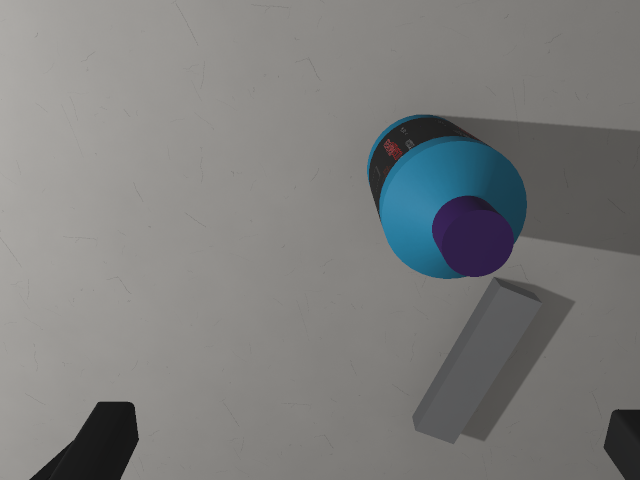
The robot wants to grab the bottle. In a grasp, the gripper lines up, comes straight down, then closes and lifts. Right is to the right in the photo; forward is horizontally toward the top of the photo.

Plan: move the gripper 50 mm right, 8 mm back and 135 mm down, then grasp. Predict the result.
It's held firmly, and lifts cleanly.
